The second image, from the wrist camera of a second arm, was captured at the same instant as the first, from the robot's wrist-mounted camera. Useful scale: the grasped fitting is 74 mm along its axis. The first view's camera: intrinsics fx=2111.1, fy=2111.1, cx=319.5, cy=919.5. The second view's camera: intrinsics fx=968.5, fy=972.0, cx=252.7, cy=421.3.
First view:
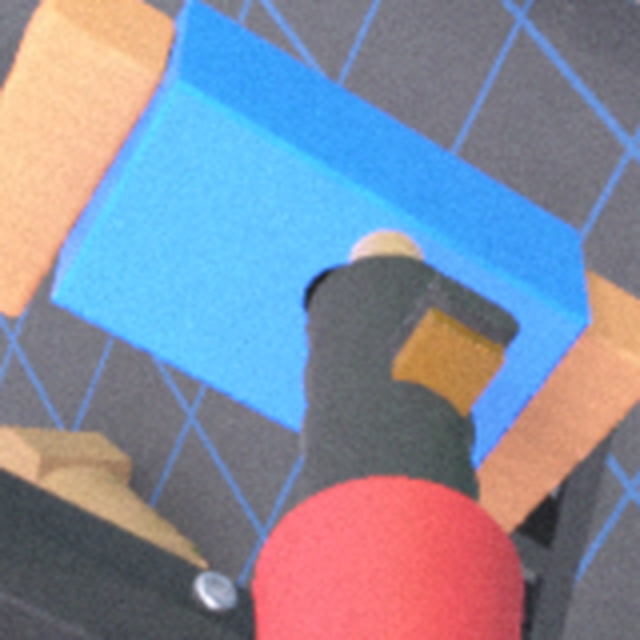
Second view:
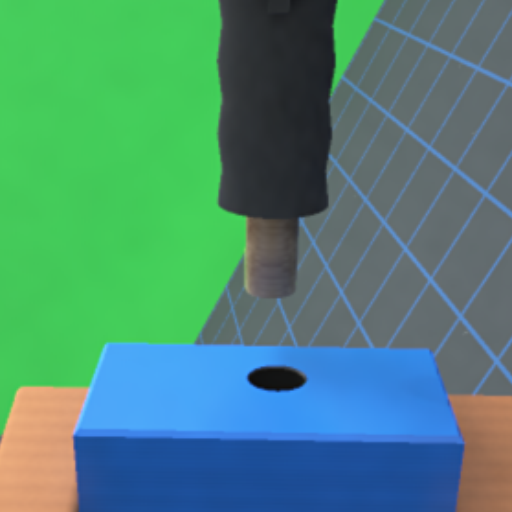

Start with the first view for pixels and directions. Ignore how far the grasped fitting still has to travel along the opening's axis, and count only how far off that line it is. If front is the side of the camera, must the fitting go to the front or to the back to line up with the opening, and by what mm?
To the back, 7.1 mm.
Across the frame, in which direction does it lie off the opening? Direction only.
right
